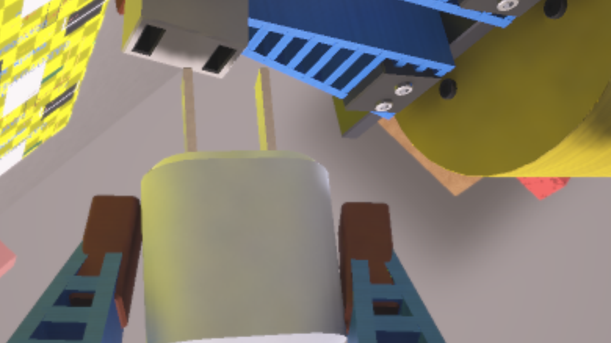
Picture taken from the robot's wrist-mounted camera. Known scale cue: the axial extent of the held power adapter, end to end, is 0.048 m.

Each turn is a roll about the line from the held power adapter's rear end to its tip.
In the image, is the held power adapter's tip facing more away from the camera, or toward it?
away
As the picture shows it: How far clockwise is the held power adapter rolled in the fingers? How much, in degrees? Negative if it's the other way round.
9
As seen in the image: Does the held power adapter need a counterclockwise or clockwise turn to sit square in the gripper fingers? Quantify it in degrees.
9 degrees counterclockwise
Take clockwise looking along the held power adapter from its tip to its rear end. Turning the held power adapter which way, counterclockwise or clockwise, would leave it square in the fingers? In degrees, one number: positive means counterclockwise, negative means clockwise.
-9
